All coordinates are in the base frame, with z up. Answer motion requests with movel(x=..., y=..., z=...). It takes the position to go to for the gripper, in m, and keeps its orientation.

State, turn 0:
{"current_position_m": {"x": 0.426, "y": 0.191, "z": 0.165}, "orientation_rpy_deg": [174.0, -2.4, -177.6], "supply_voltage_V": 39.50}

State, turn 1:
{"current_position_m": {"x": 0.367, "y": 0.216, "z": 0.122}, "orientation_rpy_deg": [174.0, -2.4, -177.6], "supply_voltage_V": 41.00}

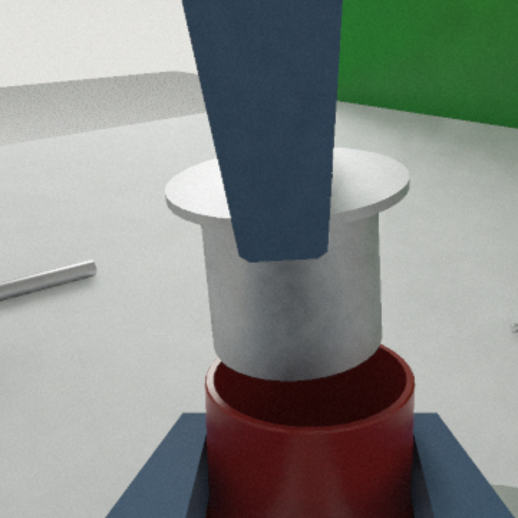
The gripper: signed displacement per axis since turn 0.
{"x": -0.059, "y": 0.025, "z": -0.043}
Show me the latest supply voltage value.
41.00 V
